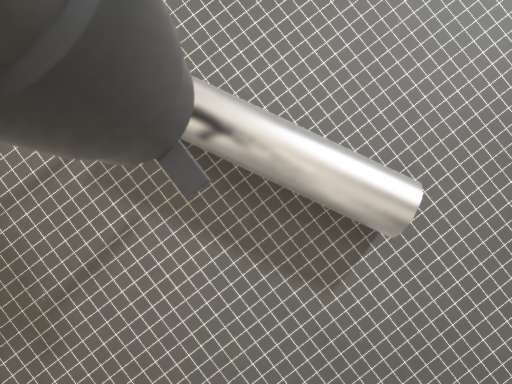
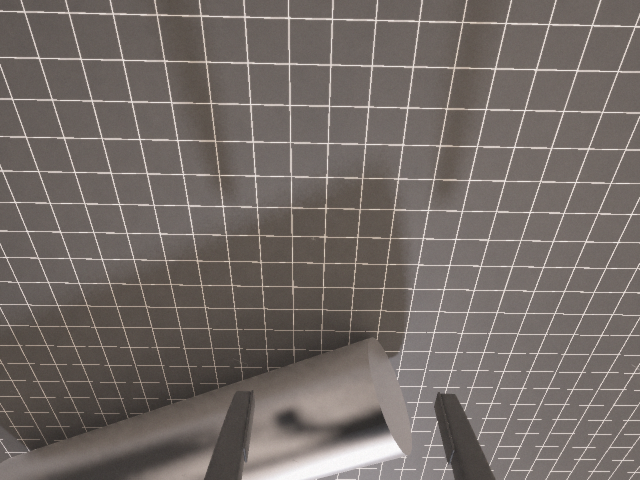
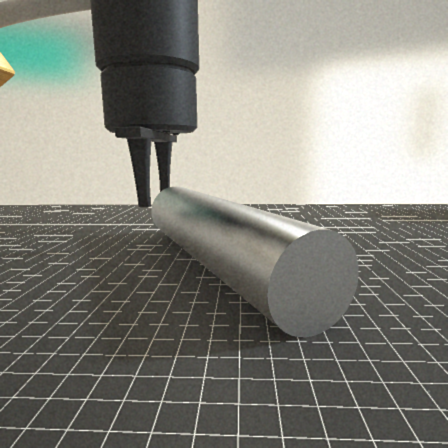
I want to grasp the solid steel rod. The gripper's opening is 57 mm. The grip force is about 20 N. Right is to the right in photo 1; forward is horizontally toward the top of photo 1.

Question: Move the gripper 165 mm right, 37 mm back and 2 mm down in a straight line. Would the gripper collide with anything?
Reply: Yes
